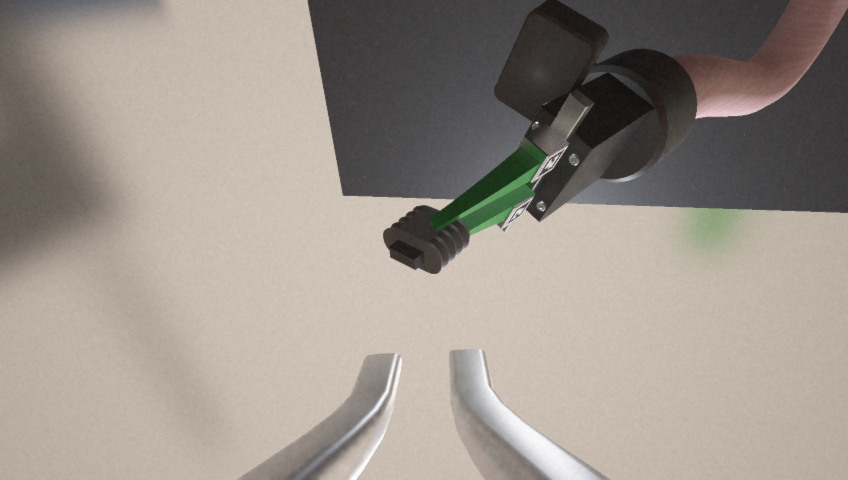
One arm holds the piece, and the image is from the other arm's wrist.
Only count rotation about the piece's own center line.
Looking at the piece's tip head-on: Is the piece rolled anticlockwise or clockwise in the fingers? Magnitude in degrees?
anticlockwise, 22.9 degrees
